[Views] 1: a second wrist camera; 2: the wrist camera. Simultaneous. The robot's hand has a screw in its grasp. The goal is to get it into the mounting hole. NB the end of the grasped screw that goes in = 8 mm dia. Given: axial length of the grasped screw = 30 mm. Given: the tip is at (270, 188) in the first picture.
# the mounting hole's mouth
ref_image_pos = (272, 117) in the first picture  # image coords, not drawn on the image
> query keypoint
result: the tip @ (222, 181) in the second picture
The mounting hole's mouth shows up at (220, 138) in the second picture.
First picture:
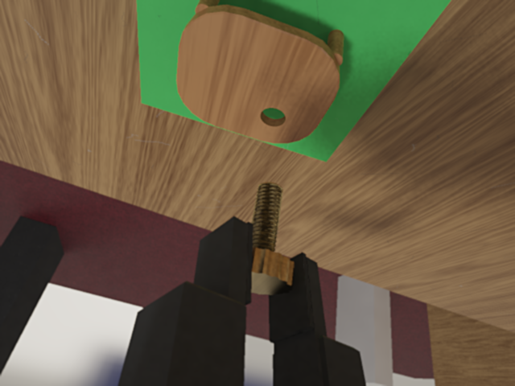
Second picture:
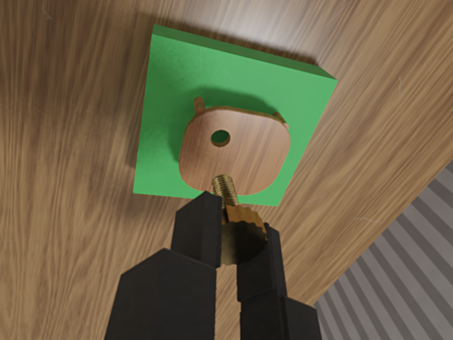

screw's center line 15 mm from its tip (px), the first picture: (263, 233)
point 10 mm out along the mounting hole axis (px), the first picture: (268, 138)
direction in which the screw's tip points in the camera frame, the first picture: [0.15, -0.84, 0.52]
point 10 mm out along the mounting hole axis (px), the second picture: (224, 150)
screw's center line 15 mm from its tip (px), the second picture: (227, 209)
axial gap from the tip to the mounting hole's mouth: 30.3 mm
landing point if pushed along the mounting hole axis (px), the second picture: (212, 140)
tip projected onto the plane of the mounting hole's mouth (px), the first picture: (283, 118)

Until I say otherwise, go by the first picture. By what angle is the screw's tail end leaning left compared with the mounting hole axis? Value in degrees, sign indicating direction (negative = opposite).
-1

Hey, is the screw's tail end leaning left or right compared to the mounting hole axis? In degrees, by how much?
1° right
